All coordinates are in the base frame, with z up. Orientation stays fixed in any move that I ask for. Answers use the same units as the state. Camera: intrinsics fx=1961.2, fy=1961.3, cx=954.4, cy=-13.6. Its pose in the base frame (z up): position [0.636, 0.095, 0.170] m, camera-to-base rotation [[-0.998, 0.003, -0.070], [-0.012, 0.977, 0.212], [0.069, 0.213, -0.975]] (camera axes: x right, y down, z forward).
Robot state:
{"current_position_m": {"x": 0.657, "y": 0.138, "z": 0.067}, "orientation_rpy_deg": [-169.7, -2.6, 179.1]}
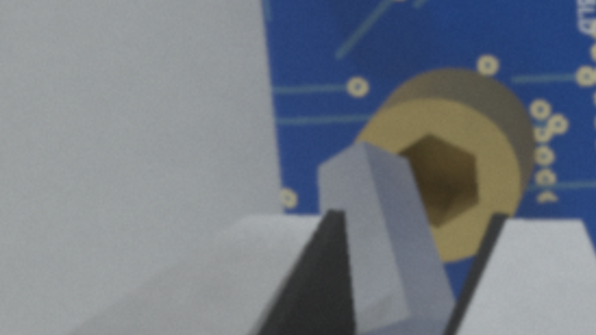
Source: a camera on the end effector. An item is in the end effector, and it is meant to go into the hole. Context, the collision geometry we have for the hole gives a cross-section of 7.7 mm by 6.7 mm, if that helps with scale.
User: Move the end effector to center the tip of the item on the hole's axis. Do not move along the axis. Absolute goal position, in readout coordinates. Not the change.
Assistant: {"x": 0.655, "y": 0.142, "z": 0.067}
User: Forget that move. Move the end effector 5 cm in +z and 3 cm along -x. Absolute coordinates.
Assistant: {"x": 0.627, "y": 0.138, "z": 0.117}
